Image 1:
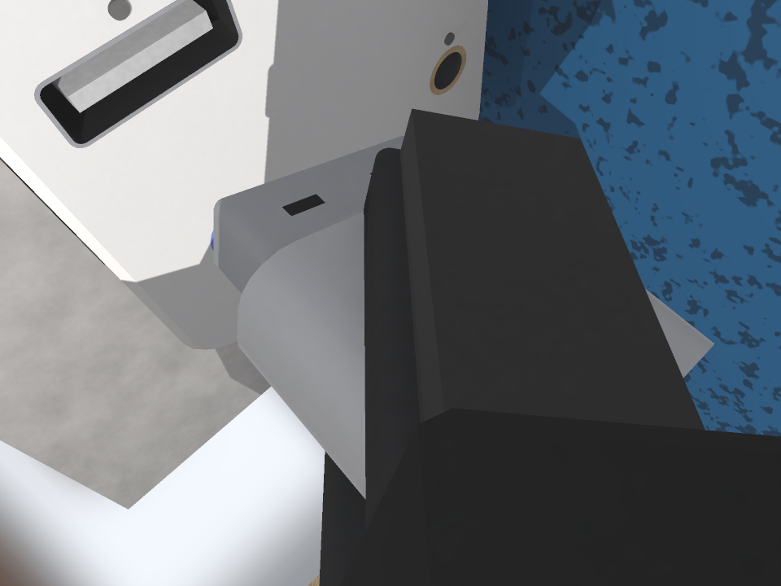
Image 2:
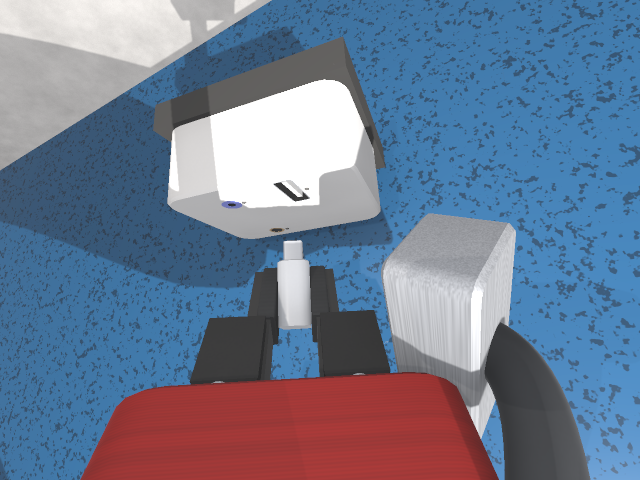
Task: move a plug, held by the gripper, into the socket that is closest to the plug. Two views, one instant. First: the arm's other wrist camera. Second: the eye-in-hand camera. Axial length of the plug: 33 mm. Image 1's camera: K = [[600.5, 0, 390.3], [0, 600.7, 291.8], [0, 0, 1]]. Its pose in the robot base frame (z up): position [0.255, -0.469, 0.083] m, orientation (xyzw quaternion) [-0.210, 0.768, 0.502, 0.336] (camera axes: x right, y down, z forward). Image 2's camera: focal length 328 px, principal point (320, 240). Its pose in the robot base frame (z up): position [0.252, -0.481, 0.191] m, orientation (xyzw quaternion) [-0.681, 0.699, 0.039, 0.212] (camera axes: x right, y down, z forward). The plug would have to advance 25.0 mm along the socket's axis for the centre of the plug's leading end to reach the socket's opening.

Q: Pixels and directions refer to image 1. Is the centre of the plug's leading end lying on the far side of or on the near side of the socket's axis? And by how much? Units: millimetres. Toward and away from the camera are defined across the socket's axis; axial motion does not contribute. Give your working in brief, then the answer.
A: Image 1: leading end at (314, 195), socket at (148, 64)
Image 2: leading end at (293, 247), socket at (292, 191)
Let g be the gap along the axis, d the offset away from image 1's camera, and s the offset downward in image 1
s ≈ -1.3 mm
In image 1 it looks 17.0 mm out along the axis: 0.62 g + 0.78 d + 0.01 s = 17.0
In image 2 it looks 23.7 mm out along the axis: 0.91 g + 0.28 d - 0.3 s = 23.7
Solving: g = 25.0 mm, d = 1.9 mm
=> far side, 1.9 mm

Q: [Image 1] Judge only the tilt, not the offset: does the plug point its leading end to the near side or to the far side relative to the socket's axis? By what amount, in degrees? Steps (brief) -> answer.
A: If it were straight, the plug would be seen about 56° from end-on
It's seen about 56° from end-on
Its back end leans 56 - 56 = 0°
=> 0°

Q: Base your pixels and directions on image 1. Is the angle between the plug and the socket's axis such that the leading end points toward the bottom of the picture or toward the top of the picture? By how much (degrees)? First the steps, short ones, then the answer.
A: Leading end at (314, 195)
10 mm back along its center line: (386, 262)
If it were straight, that would be at (388, 260)
The difference has a component of 3.1 px toward the bottom of the picture
At about 11.69 px/mm, that's 3.1 / 11.69 = 0.3 mm
Its back end leans asin(0.3 / 10) = 2° that way, so its leading end points toward the top of the picture
=> up, 2°

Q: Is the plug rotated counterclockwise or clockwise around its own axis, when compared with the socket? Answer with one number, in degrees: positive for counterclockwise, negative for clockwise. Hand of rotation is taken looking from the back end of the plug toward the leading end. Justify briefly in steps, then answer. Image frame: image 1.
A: Across its leading end, its midline runs from (211, 234) to (397, 163)
Matched to the socket, that would run from (219, 264) to (400, 132)
So it's rolled about 22° clockwise
=> -22
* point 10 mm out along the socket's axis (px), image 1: (201, 112)
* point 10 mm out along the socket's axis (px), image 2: (293, 212)
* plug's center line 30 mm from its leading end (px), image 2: (296, 320)
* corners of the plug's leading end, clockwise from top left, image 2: (283, 240), (302, 239), (303, 253), (286, 254)
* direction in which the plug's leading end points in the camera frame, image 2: [-0.05, -0.95, 0.30]
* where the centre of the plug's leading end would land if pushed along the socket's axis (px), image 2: (291, 193)
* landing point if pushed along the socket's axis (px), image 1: (168, 65)

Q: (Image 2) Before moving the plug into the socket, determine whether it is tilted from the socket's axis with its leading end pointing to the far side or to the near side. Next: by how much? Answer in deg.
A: far side, 1°
